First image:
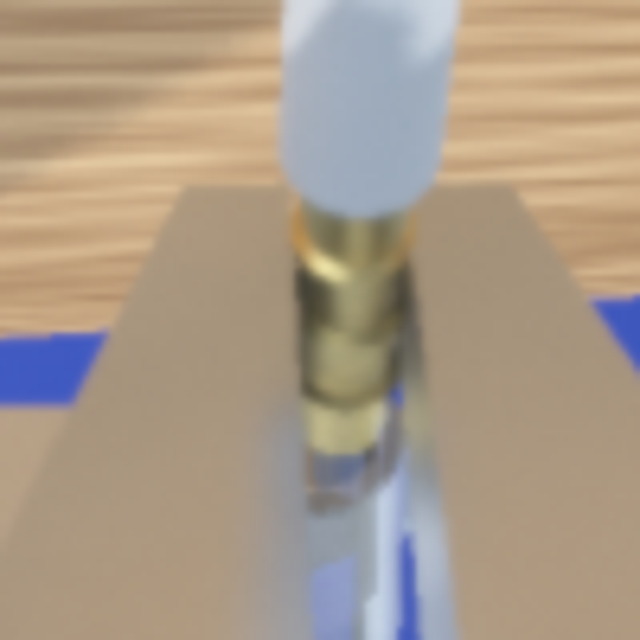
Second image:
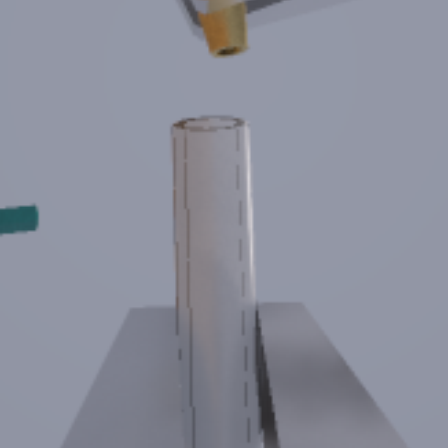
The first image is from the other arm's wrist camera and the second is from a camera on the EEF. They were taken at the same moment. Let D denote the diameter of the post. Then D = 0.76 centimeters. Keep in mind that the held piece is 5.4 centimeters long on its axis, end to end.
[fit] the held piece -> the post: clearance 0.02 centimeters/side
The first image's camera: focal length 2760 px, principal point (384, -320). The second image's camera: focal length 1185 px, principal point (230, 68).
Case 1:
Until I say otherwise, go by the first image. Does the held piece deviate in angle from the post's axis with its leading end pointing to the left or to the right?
Left
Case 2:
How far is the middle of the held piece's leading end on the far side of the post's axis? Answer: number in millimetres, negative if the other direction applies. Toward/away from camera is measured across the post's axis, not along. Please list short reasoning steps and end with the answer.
The first image: leading end at (321, 432), post at (340, 414)
The second image: leading end at (210, 123), post at (229, 51)
Let g be the gap along the axis, d the offset away from the first image's camera, and s the offset to the right in the first image
s ≈ -1.2 mm
In the first image it looks 1.3 mm out along the axis: 0.5 g - 0.87 d - 0.01 s = 1.3
In the second image it looks 10.2 mm out along the axis: 0.96 g + 0.27 s = 10.2
Solving: g = 11.0 mm, d = 4.8 mm
Answer: 4.8
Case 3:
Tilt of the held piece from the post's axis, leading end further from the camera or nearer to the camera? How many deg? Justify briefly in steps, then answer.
Leading end at (321, 432)
30 mm back along its center line: (325, 580)
If it were straight, that would be at (308, 632)
The difference has a component of 51.6 px further from the camera
At about 12.22 px/mm, that's 51.6 / 12.22 = 4.2 mm
Its tail end leans asin(4.2 / 30) = 8° that way, so its leading end points nearer to the camera
Answer: Nearer, 8°
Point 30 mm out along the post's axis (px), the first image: (324, 627)
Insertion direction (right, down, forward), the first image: [0.05, -0.71, -0.71]
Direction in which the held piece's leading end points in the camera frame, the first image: [0.01, -0.60, -0.80]
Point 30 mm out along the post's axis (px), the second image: (265, 244)
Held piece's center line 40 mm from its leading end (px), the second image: (219, 399)
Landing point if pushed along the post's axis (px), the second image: (198, 54)
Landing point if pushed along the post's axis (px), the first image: (327, 348)
